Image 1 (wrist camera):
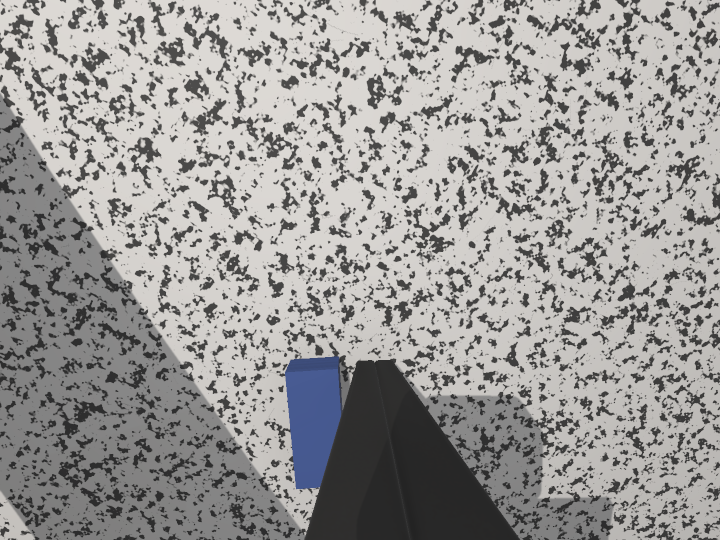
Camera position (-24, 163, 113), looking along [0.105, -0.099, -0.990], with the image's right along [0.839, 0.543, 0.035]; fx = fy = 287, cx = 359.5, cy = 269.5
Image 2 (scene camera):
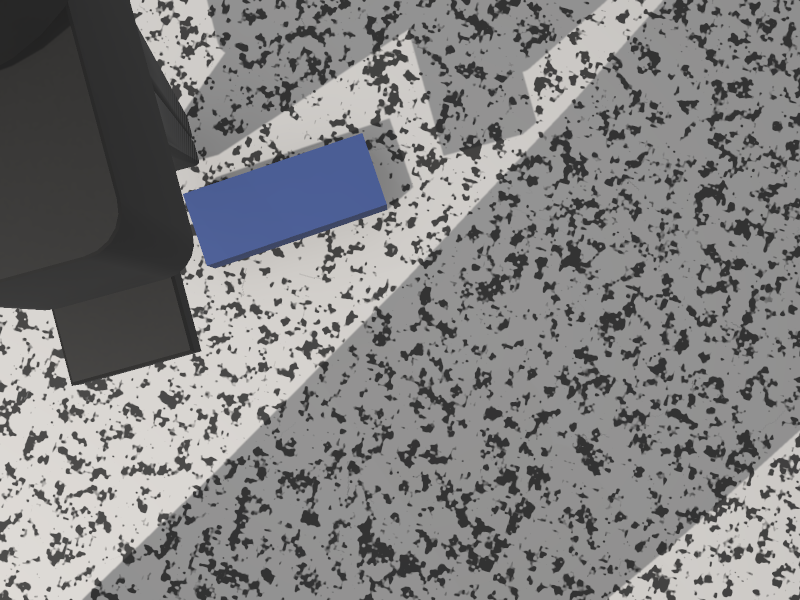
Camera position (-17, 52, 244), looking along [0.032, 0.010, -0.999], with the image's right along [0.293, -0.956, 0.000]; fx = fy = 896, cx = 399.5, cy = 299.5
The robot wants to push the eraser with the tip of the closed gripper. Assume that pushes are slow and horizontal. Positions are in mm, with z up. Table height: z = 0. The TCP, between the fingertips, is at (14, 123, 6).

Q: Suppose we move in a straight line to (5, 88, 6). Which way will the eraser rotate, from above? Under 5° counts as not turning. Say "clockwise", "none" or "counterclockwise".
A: counterclockwise

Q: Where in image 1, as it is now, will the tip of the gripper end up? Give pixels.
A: (310, 426)
